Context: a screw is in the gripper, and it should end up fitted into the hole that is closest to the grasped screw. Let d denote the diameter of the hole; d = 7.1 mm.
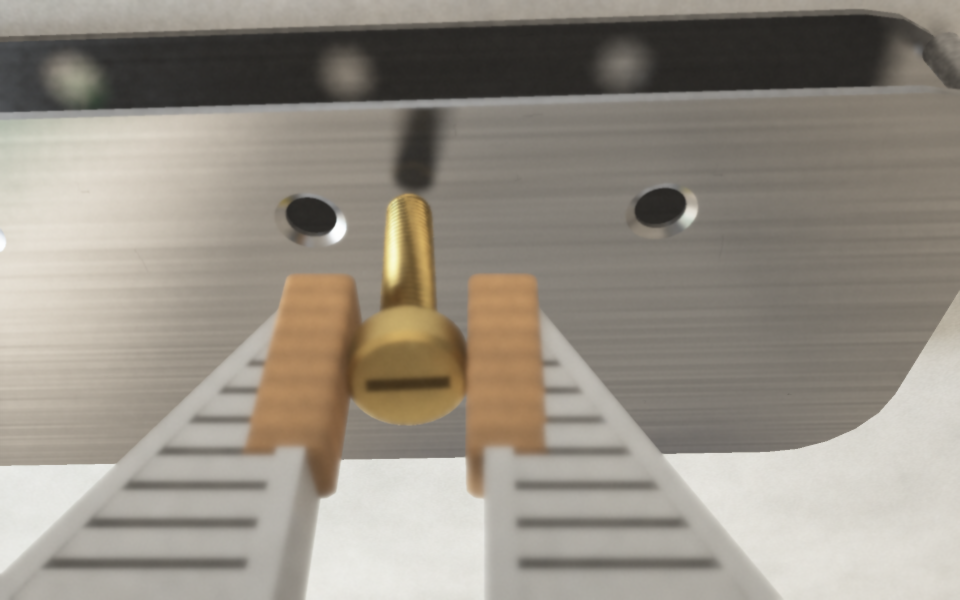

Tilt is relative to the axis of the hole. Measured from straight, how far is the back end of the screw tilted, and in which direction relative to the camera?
12°, toward the camera

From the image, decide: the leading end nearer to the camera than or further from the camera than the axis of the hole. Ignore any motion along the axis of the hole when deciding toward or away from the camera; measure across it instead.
Nearer

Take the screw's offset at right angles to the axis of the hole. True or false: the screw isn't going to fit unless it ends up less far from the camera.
False

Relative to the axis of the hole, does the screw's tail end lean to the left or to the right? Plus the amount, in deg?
Right, 1°

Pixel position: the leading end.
(409, 213)

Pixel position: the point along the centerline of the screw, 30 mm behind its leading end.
(408, 358)

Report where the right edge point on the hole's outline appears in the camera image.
(336, 226)

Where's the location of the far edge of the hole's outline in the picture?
(308, 240)

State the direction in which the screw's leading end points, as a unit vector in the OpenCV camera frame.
[-0.08, -0.56, 0.82]

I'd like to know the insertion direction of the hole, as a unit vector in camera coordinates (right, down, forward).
[0.00, -0.72, 0.69]

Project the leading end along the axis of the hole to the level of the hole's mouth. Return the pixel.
(411, 196)

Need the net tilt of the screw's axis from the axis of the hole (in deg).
12°
